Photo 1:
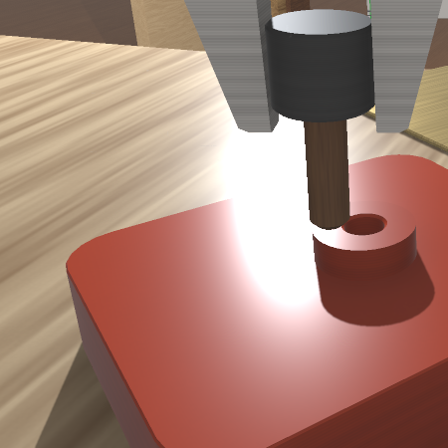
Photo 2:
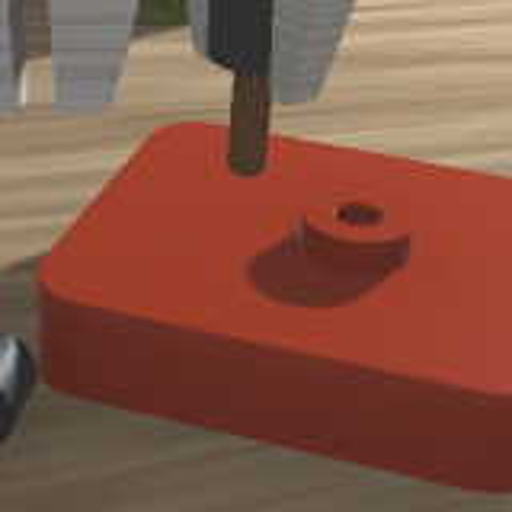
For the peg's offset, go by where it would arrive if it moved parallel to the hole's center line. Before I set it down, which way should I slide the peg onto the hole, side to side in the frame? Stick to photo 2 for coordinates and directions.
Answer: Right

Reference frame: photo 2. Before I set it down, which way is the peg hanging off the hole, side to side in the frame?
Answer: Left

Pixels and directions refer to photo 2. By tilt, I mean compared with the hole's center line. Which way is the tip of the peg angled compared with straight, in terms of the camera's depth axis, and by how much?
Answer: Away from the camera, 2°

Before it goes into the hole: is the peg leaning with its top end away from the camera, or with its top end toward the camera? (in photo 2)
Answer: toward

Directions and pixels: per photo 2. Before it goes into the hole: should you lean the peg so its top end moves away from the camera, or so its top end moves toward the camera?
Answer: away

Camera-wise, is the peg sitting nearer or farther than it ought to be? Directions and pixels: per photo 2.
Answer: nearer

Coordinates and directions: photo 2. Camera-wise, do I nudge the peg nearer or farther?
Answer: farther
